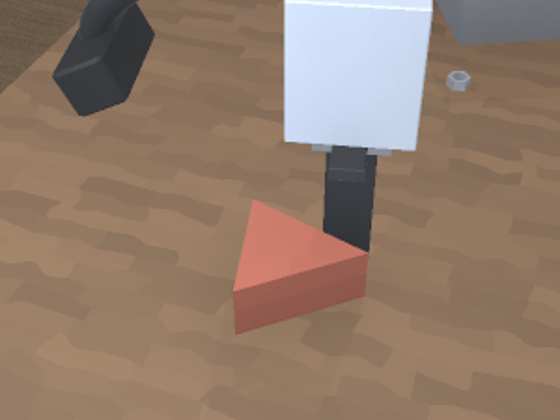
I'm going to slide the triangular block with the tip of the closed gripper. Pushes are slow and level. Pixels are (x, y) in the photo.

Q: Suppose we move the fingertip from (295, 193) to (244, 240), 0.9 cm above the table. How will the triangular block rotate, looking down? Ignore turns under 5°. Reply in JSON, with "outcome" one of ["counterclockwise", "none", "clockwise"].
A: {"outcome": "counterclockwise"}
